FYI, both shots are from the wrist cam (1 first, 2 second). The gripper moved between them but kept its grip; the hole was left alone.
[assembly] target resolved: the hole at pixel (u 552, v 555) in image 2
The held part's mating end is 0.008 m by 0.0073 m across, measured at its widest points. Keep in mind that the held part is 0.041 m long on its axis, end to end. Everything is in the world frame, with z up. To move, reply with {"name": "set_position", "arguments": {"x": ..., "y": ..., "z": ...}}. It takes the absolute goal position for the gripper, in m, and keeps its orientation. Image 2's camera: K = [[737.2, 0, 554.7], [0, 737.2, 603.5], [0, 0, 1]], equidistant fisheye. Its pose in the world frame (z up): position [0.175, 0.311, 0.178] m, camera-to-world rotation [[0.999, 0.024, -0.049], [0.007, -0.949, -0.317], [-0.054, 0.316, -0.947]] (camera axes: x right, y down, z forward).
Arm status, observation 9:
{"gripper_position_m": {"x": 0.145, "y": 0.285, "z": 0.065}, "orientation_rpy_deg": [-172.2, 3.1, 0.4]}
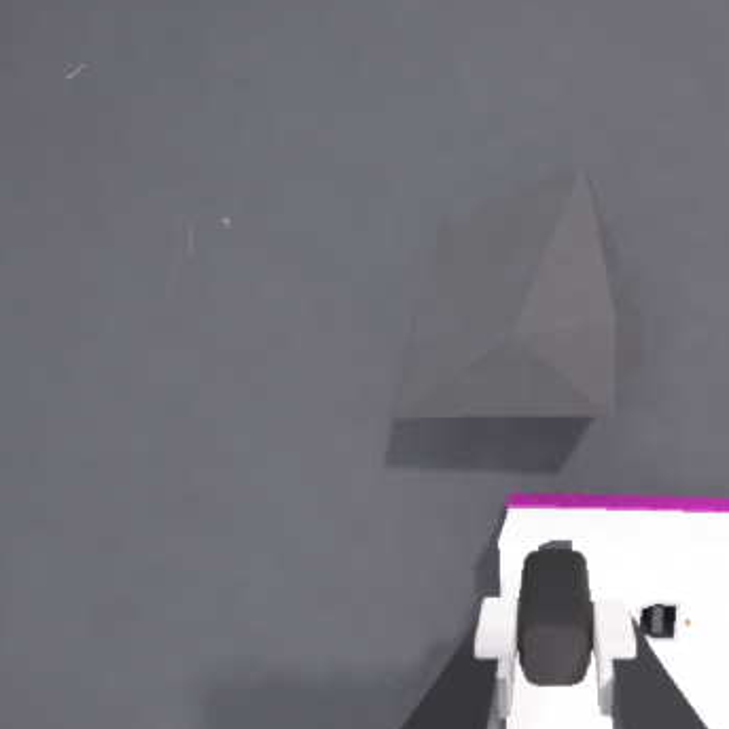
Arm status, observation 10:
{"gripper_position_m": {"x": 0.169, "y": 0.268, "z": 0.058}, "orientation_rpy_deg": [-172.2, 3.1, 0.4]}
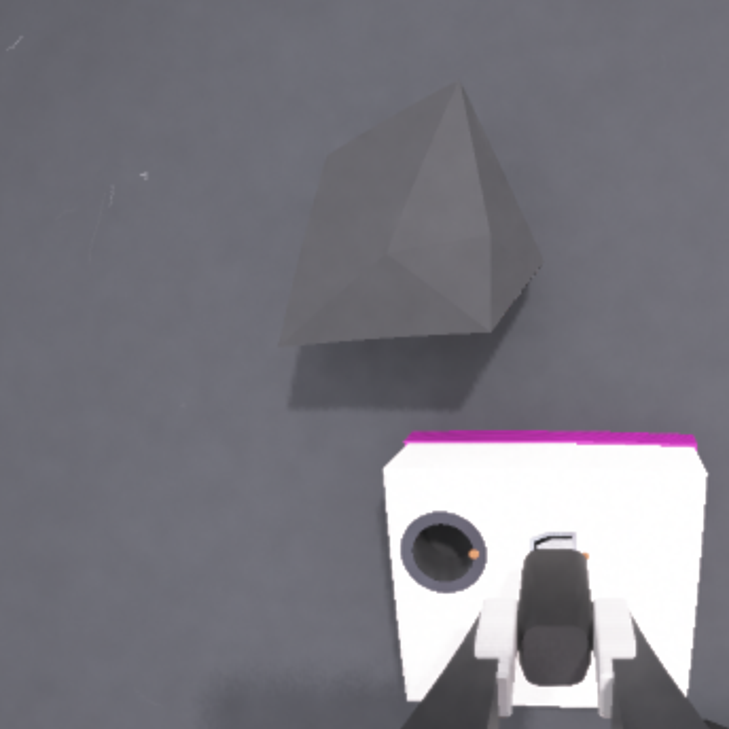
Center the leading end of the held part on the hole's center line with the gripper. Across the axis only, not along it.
{"name": "set_position", "arguments": {"x": 0.168, "y": 0.268, "z": 0.058}}
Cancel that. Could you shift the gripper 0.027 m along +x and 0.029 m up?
{"name": "set_position", "arguments": {"x": 0.196, "y": 0.268, "z": 0.087}}
